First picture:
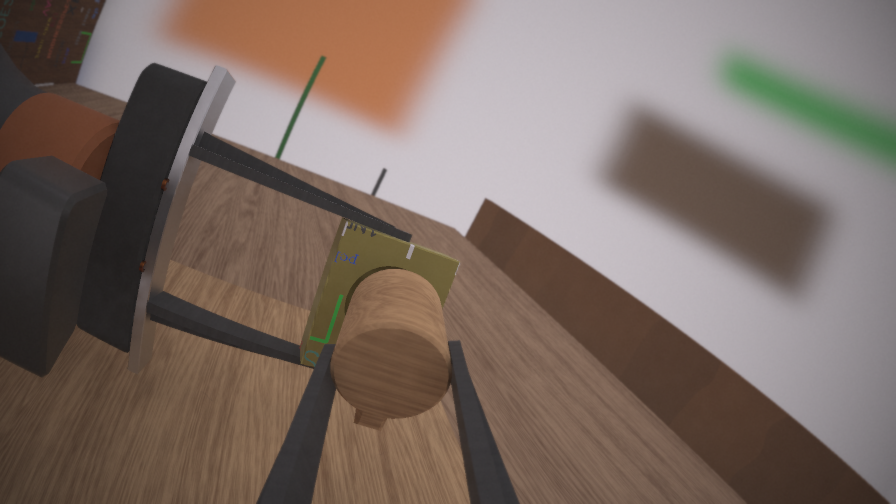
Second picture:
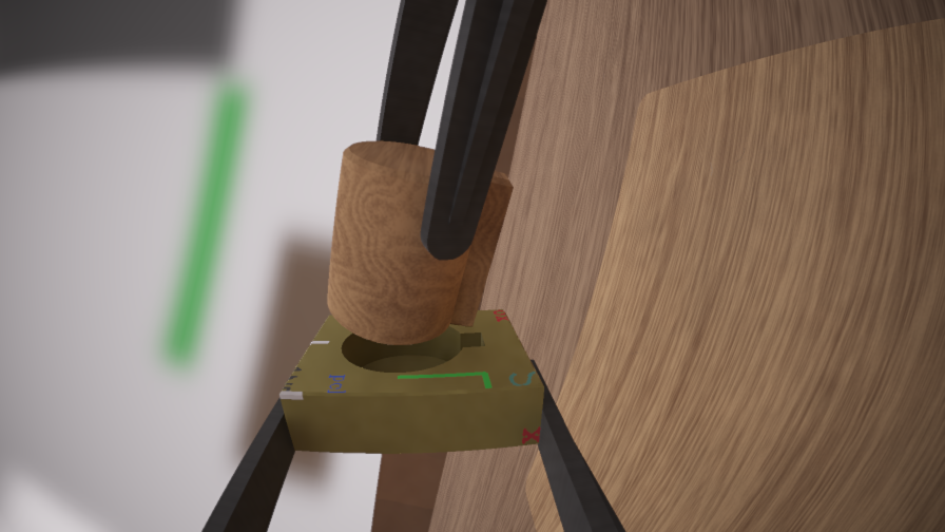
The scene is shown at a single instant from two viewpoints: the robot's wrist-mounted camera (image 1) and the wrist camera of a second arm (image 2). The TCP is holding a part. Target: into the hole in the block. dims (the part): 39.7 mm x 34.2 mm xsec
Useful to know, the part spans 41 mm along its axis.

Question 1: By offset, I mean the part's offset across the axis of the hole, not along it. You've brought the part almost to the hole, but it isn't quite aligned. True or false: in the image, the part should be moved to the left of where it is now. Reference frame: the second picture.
False

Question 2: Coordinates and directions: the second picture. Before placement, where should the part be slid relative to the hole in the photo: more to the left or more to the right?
It should be slid more to the right.

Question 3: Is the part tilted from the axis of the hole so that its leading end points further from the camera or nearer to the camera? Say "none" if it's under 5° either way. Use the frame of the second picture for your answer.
Further

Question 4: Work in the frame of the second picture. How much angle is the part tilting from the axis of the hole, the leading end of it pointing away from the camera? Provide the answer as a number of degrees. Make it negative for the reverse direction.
15

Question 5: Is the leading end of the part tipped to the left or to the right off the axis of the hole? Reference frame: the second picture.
Left
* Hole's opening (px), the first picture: (387, 308)
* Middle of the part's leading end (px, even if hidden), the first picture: (395, 310)
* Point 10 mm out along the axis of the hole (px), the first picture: (393, 316)
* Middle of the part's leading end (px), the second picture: (389, 307)
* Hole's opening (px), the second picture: (402, 342)
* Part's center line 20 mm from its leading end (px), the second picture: (401, 241)
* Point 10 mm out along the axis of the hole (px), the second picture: (399, 309)
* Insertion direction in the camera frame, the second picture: [0.01, 0.98, 0.22]
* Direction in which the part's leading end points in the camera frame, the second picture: [-0.24, 0.88, 0.40]
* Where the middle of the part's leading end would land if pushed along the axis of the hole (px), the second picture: (392, 343)
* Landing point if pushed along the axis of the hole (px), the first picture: (389, 301)

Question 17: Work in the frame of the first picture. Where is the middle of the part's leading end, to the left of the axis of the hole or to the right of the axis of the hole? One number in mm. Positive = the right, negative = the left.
0.8

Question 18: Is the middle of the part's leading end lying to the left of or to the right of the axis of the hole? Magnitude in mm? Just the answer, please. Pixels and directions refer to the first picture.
0.8 mm right

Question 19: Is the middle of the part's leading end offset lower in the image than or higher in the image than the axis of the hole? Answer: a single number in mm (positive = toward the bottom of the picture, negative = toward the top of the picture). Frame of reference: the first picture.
-2.6

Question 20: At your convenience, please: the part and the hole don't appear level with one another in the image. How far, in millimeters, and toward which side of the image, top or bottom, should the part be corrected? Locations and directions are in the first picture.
Toward the bottom, 2.6 mm

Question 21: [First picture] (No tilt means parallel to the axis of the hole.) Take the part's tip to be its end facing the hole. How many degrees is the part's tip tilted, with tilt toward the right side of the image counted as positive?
17°

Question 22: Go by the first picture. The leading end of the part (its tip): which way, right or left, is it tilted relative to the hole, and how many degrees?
Right, 17°
